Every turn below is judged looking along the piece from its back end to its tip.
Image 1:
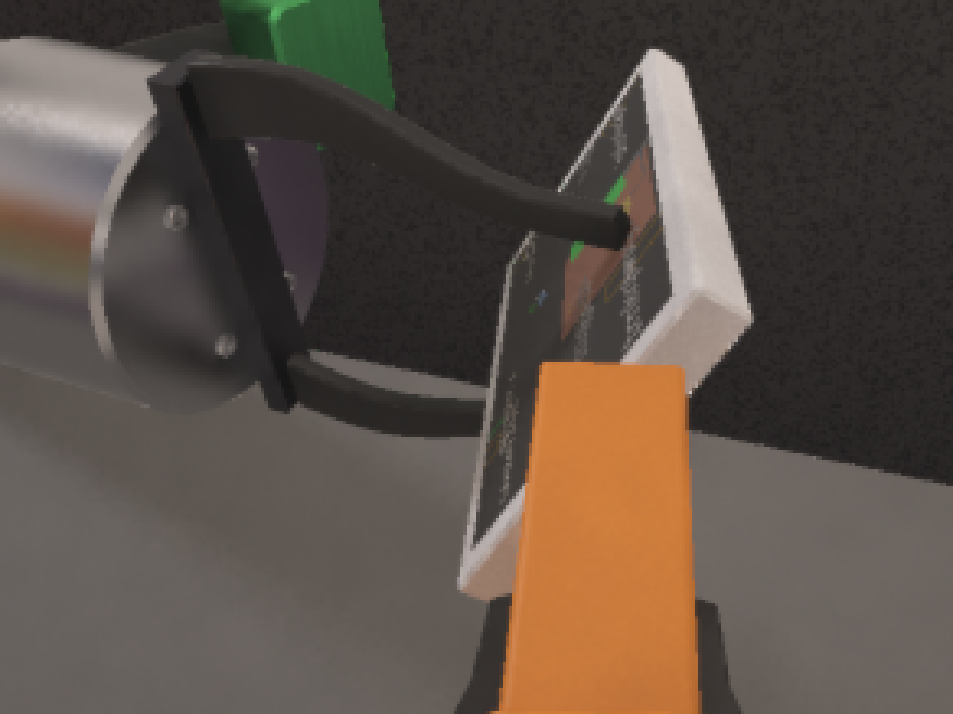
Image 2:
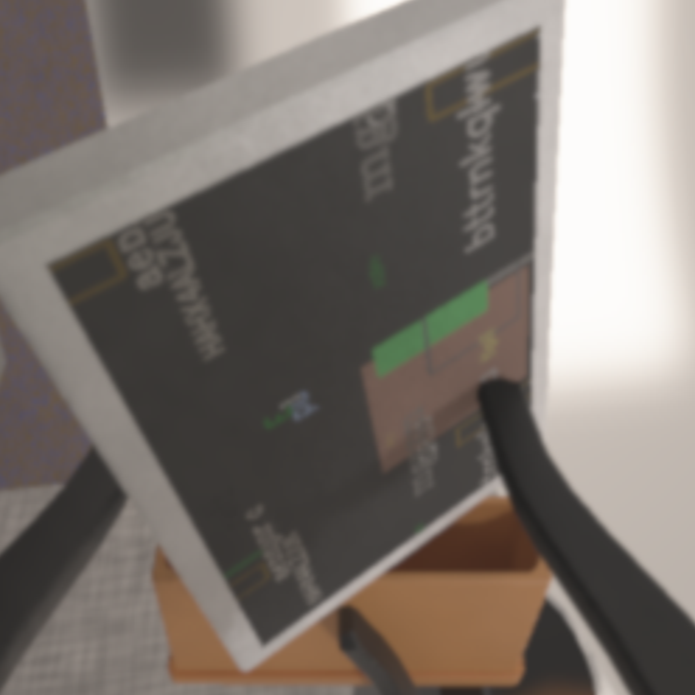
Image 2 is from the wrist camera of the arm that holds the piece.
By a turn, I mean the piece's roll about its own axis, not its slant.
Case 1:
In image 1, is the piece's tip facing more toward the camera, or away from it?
toward
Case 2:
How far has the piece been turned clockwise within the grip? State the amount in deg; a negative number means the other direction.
-31
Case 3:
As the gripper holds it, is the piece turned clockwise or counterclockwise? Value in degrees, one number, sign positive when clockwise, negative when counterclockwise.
-31
